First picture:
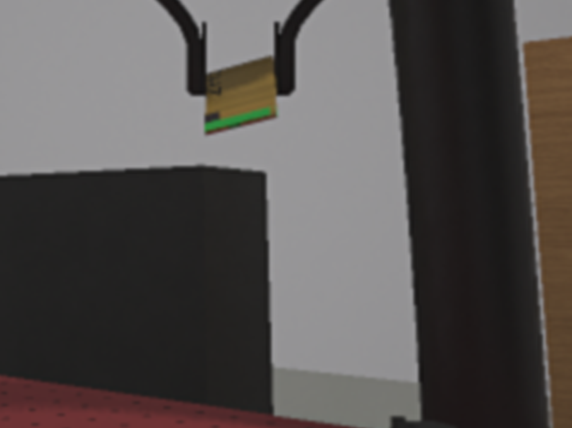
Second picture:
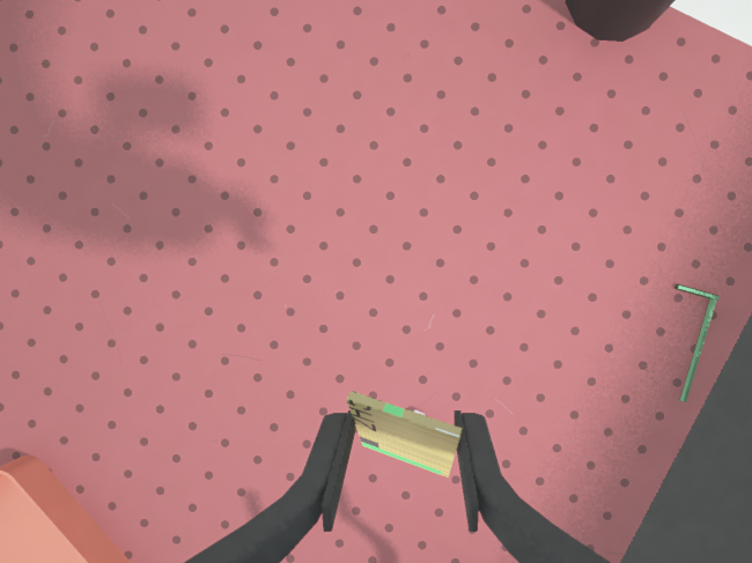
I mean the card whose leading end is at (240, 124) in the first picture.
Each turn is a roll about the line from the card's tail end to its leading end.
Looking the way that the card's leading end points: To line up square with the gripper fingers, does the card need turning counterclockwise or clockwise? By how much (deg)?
18 degrees counterclockwise
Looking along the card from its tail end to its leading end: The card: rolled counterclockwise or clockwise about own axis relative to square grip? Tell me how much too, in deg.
18 degrees clockwise
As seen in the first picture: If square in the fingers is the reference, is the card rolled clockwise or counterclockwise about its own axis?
Counterclockwise
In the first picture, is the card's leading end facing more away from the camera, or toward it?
Toward
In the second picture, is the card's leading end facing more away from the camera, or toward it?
Away
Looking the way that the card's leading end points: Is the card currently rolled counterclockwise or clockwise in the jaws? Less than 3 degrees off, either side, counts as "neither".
Clockwise
